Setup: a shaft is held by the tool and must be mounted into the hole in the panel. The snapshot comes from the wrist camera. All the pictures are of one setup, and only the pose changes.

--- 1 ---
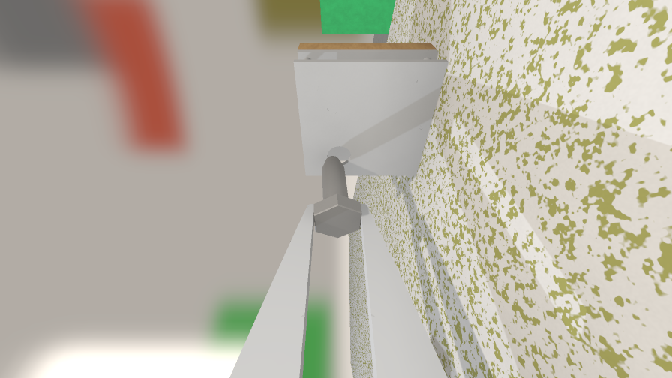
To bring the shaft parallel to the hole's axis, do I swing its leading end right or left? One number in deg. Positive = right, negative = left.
4
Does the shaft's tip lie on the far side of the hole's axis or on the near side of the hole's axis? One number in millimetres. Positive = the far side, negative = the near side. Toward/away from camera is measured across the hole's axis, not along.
4
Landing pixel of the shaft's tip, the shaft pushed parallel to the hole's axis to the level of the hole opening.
(332, 161)

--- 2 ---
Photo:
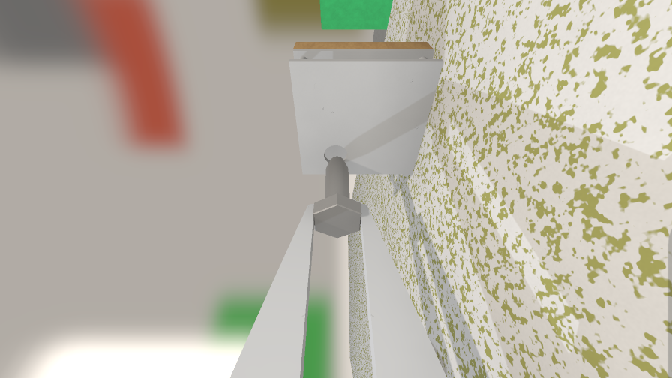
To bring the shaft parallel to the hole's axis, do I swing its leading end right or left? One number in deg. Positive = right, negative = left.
0
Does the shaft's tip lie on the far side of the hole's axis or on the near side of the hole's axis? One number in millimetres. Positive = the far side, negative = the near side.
5
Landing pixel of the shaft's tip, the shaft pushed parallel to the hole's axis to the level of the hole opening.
(337, 160)

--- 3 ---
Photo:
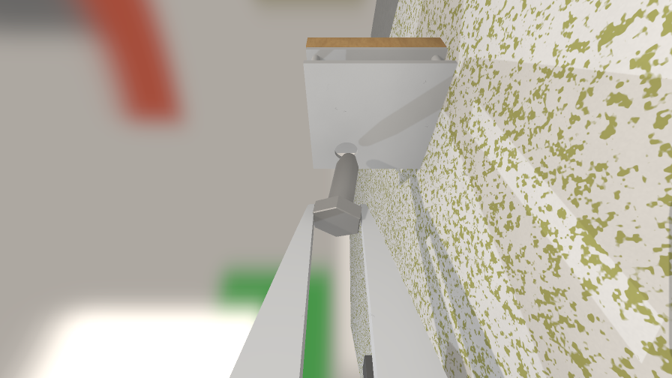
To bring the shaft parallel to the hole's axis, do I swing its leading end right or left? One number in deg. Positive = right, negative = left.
-9
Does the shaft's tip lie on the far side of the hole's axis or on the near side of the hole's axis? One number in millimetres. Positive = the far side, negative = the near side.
0
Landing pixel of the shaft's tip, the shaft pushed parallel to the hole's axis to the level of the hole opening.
(348, 150)

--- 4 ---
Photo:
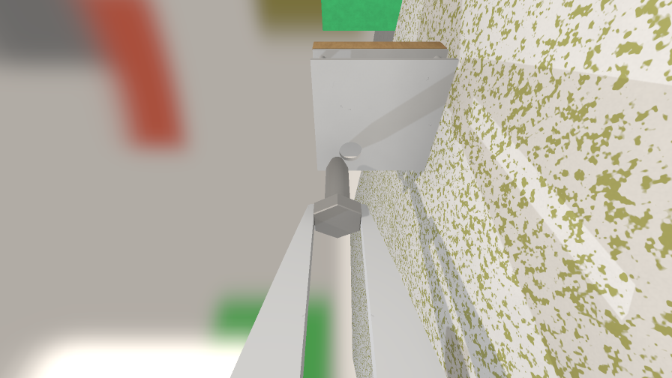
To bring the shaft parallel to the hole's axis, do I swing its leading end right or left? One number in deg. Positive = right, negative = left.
0
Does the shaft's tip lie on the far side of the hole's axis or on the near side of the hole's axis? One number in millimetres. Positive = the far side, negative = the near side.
3
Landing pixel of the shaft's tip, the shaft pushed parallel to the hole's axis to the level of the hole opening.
(337, 155)

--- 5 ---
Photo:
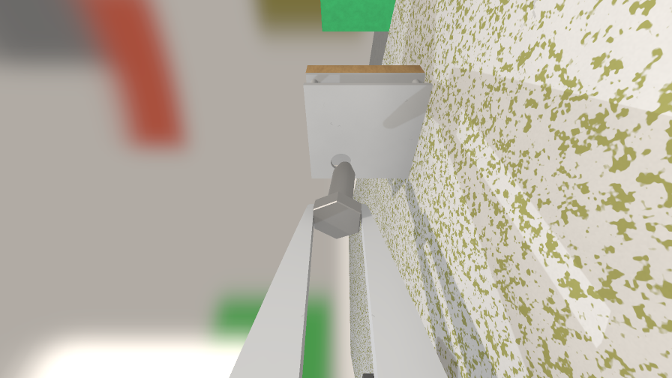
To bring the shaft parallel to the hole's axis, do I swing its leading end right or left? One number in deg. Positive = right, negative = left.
-6
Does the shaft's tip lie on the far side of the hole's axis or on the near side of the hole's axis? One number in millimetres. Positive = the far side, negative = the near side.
-10
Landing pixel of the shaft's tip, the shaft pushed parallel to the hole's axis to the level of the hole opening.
(344, 151)

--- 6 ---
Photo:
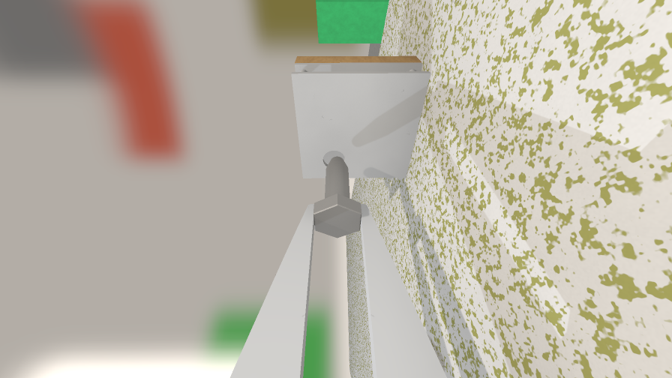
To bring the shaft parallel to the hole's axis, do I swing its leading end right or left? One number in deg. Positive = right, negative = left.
-1
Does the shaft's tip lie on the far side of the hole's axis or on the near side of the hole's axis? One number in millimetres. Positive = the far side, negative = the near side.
-5
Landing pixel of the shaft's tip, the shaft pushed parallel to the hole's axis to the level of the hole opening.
(336, 154)

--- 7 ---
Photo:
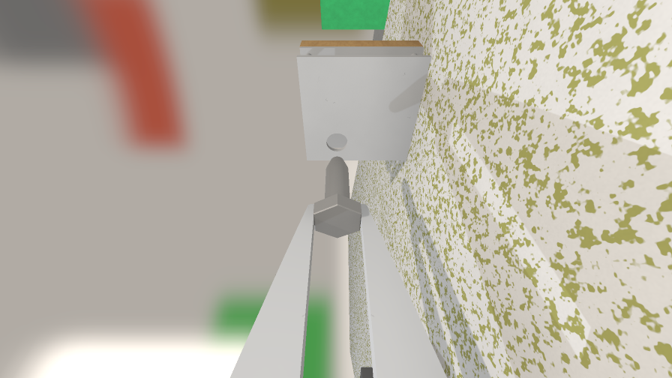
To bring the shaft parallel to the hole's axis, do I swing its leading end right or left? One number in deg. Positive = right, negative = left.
0
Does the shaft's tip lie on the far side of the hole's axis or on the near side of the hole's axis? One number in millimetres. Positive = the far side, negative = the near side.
0
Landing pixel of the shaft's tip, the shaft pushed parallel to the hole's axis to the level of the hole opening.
(337, 142)

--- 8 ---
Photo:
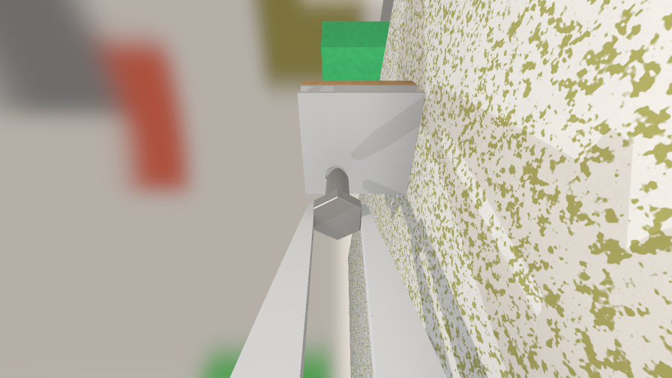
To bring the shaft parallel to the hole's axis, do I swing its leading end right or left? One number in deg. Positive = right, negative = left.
0
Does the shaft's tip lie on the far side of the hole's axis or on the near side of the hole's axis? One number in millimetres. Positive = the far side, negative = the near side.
-7
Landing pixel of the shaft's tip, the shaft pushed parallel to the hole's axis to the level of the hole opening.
(337, 167)
